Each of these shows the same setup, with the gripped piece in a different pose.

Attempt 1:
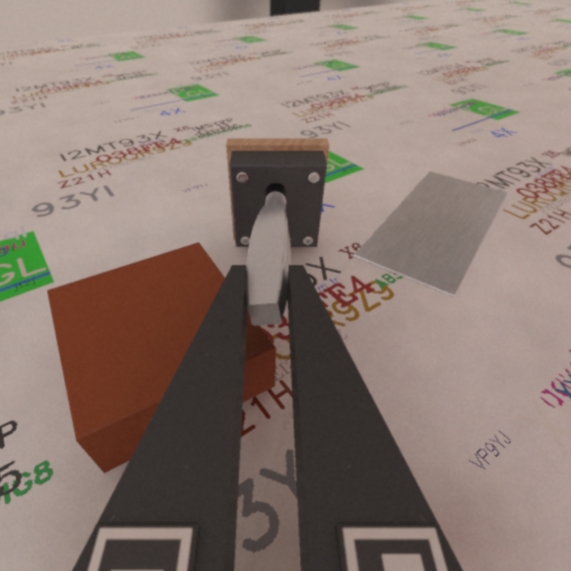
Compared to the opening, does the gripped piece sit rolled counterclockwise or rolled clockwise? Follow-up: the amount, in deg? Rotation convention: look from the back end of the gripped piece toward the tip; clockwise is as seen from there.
9.3 degrees counterclockwise
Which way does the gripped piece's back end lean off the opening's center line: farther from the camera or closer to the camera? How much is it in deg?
3.5 degrees closer
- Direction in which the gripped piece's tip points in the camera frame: [0.06, -0.65, 0.75]

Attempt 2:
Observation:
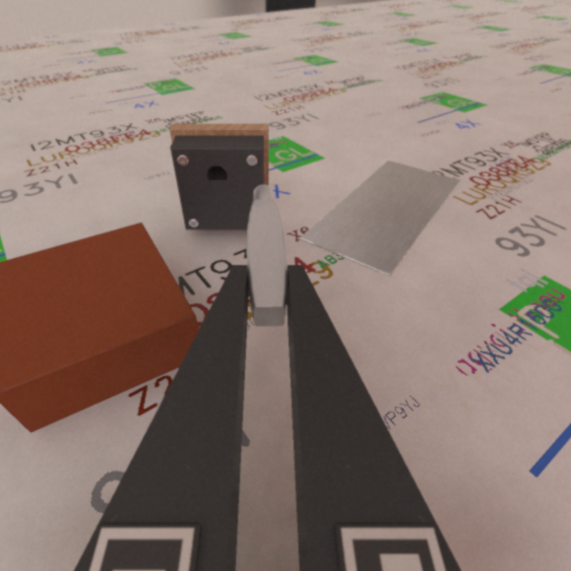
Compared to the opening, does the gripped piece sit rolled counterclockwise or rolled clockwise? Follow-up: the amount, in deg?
0.0 degrees
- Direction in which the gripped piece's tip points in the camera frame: [-0.03, -0.70, 0.71]

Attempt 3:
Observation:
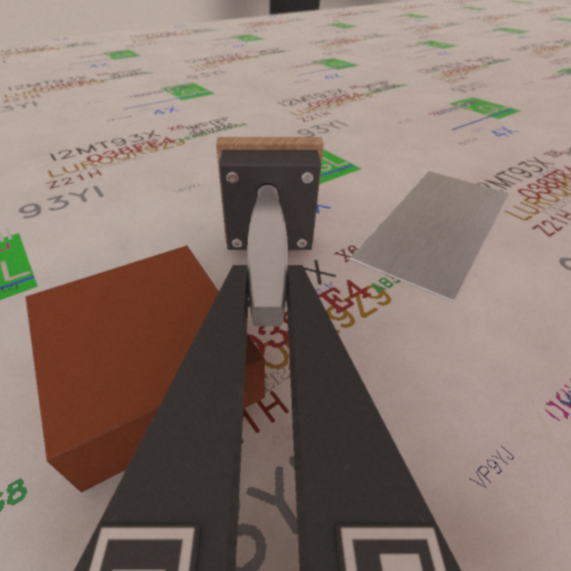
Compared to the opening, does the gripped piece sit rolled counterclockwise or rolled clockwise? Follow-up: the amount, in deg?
0.0 degrees
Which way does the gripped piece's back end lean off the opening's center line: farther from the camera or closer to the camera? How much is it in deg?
0.0 degrees
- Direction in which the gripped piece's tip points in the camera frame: [0.00, -0.70, 0.72]

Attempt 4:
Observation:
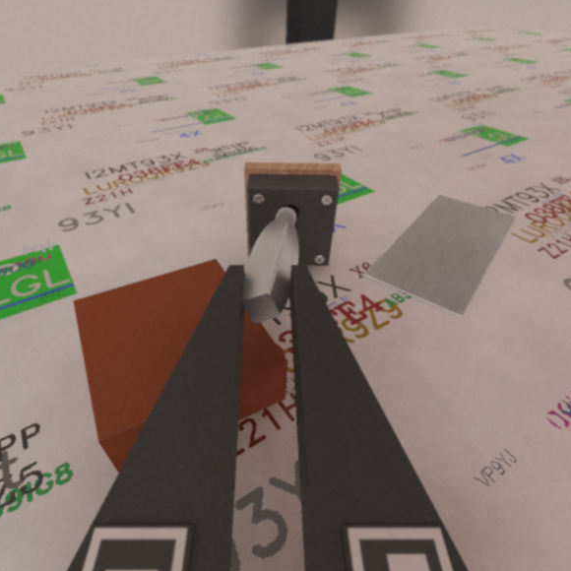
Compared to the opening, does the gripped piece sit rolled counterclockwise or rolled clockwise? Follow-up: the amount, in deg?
26.1 degrees counterclockwise
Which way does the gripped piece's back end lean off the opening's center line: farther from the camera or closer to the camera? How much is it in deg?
8.5 degrees closer
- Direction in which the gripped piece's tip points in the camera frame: [0.14, -0.54, 0.83]

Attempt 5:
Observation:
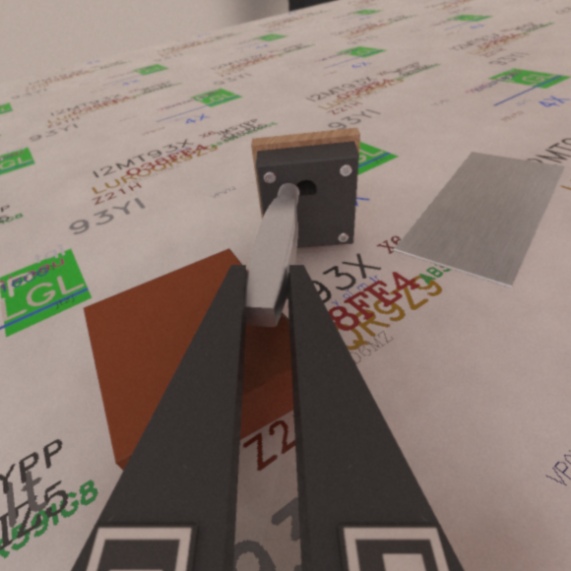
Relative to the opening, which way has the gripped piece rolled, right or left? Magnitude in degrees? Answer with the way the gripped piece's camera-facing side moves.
0.4 degrees right
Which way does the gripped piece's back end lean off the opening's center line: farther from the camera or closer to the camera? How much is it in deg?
0.2 degrees farther
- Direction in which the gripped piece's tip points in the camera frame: [0.16, -0.70, 0.69]

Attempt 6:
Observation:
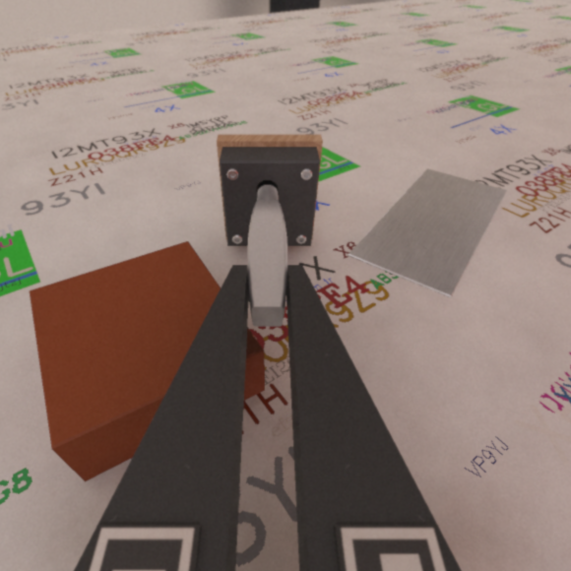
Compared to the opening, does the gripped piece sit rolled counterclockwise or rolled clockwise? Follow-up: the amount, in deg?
0.0 degrees
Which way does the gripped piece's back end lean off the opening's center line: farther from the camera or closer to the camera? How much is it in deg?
0.2 degrees closer
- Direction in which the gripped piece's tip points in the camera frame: [0.00, -0.70, 0.72]
